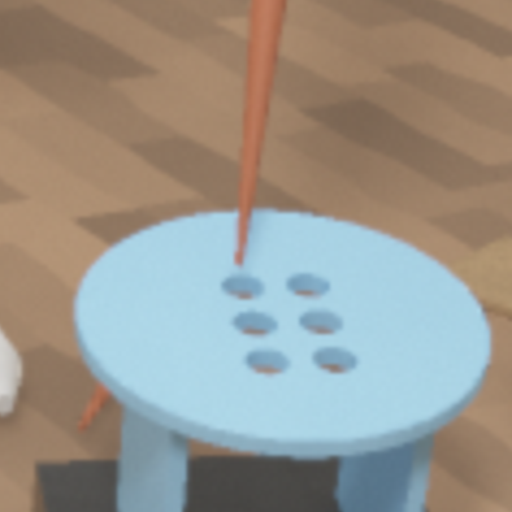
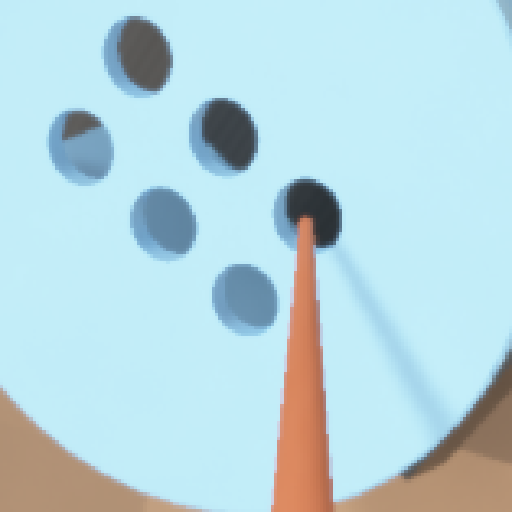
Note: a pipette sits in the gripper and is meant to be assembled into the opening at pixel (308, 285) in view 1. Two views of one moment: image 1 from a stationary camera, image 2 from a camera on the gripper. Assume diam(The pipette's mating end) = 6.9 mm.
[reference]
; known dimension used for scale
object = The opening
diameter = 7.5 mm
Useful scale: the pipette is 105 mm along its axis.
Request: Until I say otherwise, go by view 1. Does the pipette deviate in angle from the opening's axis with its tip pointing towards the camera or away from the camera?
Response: Towards

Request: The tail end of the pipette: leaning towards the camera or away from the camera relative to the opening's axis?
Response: Away

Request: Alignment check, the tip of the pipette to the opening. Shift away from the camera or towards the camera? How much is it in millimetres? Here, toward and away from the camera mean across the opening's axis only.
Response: Away, 2.2 mm

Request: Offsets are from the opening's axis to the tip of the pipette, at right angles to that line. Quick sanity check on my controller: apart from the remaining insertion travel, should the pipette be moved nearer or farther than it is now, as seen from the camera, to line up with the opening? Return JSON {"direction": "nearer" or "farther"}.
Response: {"direction": "farther"}
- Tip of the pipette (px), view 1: (238, 265)
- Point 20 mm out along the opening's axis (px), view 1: (320, 182)
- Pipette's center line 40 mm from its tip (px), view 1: (266, 24)
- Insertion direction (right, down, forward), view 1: [-0.12, 0.79, 0.60]
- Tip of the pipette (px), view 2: (306, 223)
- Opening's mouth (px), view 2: (245, 300)
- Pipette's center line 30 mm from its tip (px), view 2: (303, 438)
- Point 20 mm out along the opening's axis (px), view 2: (167, 355)
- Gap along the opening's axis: 3.7 mm
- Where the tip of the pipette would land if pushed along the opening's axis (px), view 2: (318, 215)
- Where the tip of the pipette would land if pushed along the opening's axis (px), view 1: (236, 284)
